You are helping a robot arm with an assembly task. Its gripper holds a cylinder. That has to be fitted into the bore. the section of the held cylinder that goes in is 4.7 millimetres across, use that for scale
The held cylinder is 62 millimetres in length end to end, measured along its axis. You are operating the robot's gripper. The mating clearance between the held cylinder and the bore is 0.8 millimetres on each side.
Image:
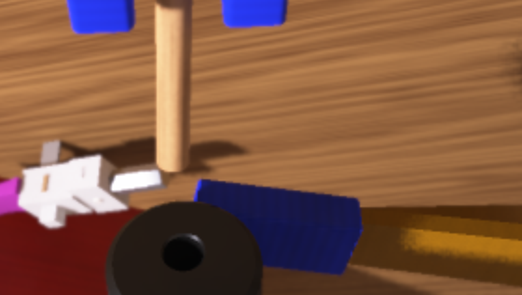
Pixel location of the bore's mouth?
(183, 252)
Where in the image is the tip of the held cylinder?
(173, 161)
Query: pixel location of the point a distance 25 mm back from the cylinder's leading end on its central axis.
(174, 13)
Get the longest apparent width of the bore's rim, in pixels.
40 px
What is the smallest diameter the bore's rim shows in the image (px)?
34 px
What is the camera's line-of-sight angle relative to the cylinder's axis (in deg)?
49 degrees
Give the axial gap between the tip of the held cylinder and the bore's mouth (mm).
20.1 mm
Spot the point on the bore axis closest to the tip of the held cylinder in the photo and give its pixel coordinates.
(179, 170)
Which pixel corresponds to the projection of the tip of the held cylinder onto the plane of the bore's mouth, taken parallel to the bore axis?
(177, 242)
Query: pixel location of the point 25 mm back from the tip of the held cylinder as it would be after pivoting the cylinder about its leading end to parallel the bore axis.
(166, 34)
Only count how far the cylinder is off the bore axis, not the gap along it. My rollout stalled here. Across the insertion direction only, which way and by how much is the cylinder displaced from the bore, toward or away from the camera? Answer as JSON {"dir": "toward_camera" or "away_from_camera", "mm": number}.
{"dir": "away_from_camera", "mm": 1.8}
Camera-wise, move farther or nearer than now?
Nearer
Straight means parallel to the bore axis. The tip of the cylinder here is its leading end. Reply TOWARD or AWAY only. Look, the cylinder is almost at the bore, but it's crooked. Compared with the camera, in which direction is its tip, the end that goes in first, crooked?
TOWARD
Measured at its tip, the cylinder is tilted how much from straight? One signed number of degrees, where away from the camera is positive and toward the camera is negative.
-10°
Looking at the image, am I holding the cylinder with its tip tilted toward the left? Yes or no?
Yes
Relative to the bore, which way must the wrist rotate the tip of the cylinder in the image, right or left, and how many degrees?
Right, 3 degrees
